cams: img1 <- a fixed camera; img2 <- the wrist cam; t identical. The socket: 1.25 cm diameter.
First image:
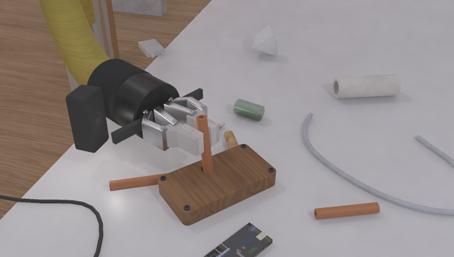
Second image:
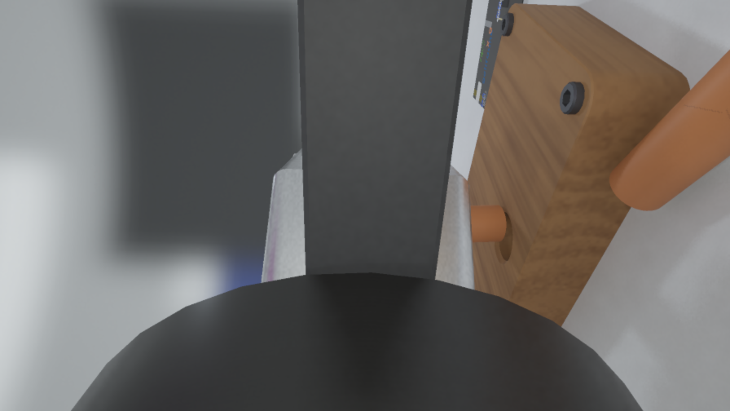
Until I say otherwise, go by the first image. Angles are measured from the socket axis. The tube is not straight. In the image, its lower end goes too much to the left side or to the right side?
right
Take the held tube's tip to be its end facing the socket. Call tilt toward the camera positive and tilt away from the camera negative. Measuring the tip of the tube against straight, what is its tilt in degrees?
+5°
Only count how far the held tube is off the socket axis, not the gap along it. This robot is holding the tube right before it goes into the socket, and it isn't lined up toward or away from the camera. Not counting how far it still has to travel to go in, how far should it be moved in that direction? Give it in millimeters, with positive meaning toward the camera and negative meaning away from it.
-4.5 mm
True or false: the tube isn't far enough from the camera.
True
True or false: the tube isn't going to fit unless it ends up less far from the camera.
False
